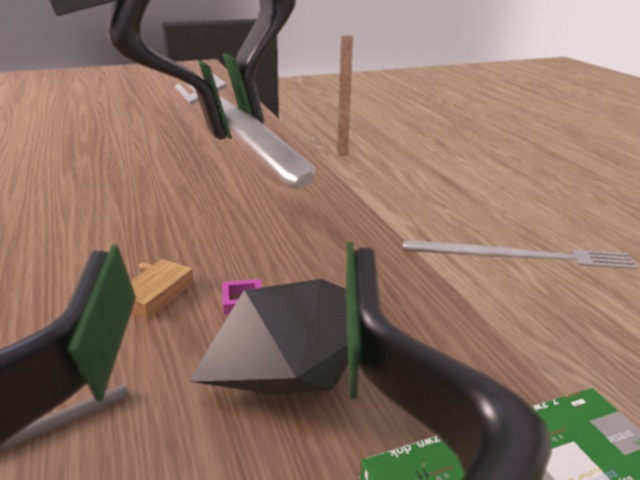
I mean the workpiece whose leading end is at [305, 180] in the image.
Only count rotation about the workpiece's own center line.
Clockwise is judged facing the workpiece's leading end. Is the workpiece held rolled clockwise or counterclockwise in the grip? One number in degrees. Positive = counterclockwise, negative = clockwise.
9.2

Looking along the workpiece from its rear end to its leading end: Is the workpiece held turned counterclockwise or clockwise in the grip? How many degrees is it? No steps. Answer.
9.2 deg clockwise
